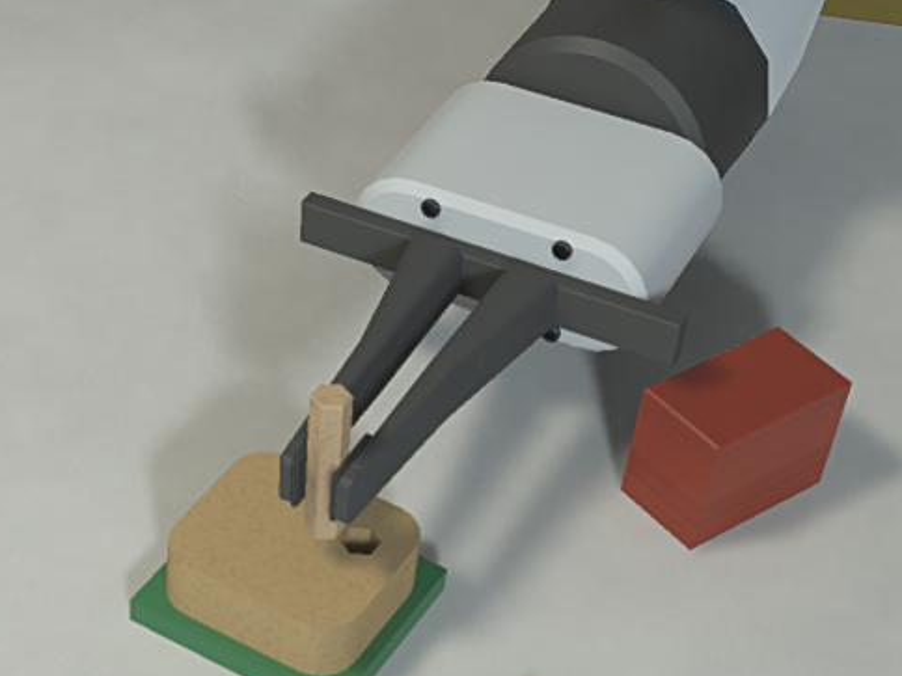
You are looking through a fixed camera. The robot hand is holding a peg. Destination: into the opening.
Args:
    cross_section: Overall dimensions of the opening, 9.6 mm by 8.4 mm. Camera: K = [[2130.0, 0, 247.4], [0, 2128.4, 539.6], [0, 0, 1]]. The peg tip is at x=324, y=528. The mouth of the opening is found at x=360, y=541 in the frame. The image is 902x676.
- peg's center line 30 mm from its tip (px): x=329, y=424
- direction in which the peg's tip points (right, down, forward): [-0.01, 0.72, 0.69]
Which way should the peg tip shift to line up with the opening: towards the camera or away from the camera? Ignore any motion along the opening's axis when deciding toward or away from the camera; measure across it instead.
away
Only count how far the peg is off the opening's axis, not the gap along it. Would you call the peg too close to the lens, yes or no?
Yes
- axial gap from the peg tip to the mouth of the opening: 9.0 mm
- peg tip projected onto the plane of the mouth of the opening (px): x=321, y=556
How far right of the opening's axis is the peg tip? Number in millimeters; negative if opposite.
-8.2
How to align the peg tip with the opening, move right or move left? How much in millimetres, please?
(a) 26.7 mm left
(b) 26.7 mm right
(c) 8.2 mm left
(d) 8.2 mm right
d
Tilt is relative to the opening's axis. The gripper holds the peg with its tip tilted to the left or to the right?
The tip is tilted to the right.
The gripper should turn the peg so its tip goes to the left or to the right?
So the tip goes to the left.
